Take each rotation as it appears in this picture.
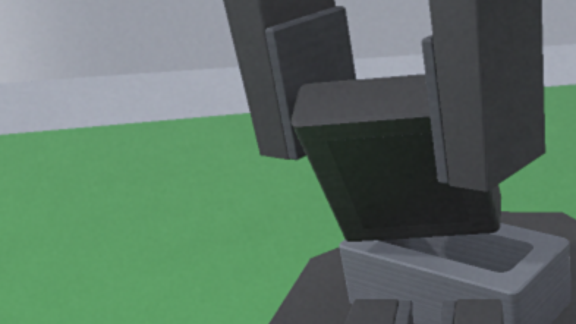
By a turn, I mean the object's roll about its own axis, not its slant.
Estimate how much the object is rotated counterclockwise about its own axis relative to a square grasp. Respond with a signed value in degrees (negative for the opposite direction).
24

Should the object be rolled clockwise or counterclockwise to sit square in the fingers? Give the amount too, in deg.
24° clockwise

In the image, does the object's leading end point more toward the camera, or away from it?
Away
